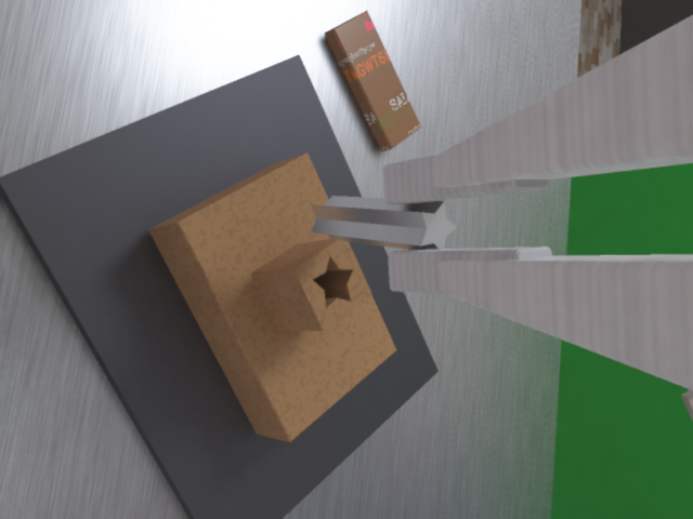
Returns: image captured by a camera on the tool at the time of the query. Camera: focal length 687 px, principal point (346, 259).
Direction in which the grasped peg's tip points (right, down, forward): [-0.62, -0.10, 0.78]
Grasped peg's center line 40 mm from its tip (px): (434, 227)
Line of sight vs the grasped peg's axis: 37 degrees
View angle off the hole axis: 38 degrees

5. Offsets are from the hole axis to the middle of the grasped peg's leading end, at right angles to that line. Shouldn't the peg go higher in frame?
No

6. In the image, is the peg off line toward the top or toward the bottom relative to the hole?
Toward the top

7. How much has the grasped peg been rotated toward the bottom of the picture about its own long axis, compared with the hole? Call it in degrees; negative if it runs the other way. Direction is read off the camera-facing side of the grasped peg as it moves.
-24

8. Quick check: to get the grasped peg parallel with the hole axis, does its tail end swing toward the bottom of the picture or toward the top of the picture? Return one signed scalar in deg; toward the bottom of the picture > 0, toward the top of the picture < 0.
-10

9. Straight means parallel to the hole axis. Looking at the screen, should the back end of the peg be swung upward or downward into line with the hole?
upward

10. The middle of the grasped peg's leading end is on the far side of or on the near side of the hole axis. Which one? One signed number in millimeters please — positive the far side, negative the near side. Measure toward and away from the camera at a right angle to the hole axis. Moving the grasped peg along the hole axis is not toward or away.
-2.3

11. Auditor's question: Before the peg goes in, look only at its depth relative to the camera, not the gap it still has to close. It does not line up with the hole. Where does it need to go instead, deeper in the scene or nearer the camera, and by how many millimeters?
Deeper in the scene, 2.3 mm
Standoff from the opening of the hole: 2.9 mm
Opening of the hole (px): (335, 283)
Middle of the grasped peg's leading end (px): (326, 217)
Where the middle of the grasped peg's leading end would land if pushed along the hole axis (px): (319, 219)
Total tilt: 10 degrees
